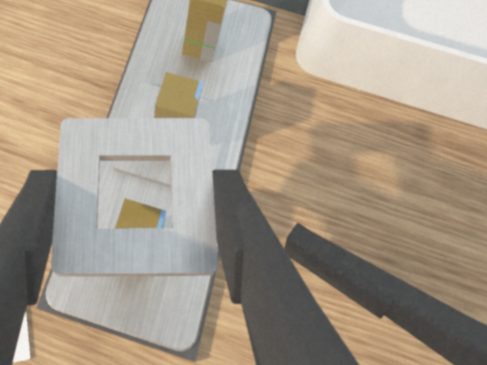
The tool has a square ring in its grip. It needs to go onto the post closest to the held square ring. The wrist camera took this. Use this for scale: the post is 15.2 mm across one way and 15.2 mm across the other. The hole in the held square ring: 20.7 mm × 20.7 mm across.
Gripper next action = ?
Twist the square ring 17.3 deg clockwise, as seen from its rear end. Then push it straight on.
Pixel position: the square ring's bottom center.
[134, 195]
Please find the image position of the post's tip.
[138, 225]
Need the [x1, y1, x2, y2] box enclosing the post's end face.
[110, 197, 166, 254]
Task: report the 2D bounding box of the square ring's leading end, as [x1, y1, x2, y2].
[52, 124, 216, 276]
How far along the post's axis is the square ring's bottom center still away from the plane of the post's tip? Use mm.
Unclear when looking along the axis: roughly 31 to 53 mm. A side view would help.
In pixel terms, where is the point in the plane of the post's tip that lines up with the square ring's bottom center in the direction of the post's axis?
[134, 226]
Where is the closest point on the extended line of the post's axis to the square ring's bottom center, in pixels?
[139, 194]
